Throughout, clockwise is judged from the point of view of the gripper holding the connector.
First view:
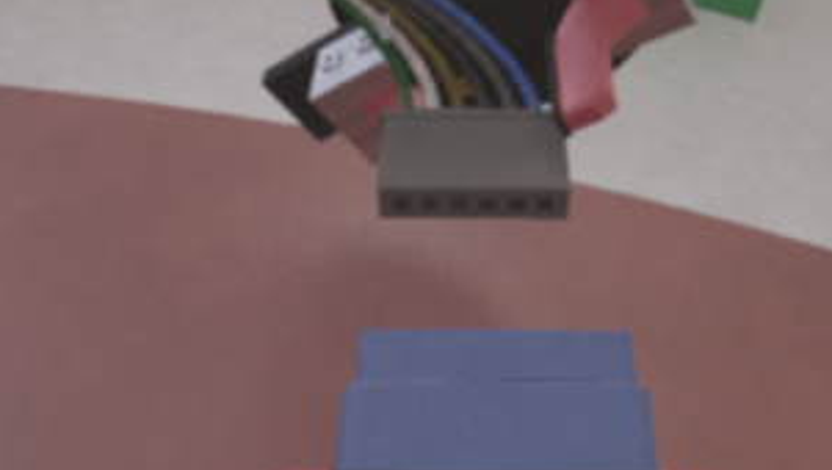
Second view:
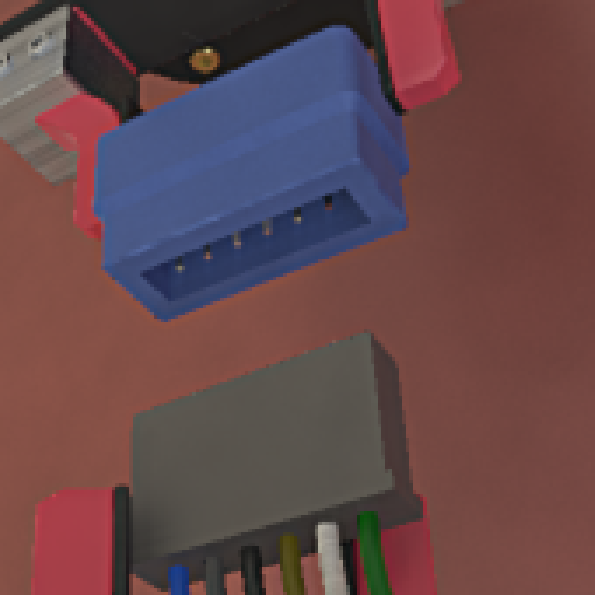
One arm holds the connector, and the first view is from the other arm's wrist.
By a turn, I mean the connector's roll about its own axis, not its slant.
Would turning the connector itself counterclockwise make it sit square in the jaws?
no
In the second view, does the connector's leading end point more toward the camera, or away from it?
away
